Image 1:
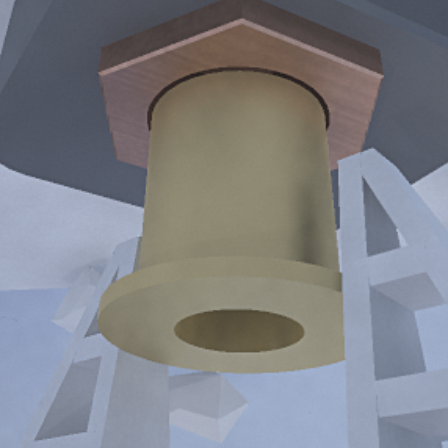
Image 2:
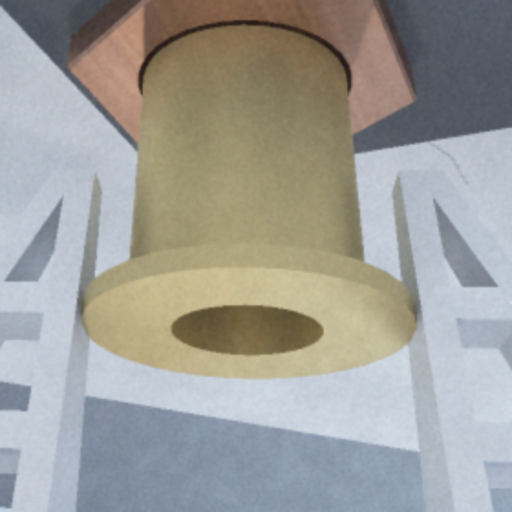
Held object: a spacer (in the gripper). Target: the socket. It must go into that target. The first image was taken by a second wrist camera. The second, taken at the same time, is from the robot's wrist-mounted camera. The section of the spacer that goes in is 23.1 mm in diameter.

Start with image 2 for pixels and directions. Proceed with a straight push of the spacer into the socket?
Yes. It's lined up and straight, so slide it straight in.
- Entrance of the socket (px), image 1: [237, 123]
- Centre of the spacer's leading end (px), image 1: [237, 124]
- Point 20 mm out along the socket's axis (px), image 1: [238, 265]
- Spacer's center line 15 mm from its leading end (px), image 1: [238, 227]
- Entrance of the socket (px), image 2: [244, 85]
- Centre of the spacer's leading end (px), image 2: [244, 87]
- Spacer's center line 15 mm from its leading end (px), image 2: [245, 208]
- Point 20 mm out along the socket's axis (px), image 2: [245, 253]
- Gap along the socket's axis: 0.1 mm
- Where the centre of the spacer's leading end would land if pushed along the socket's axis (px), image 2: [244, 85]
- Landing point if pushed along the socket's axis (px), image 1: [237, 123]
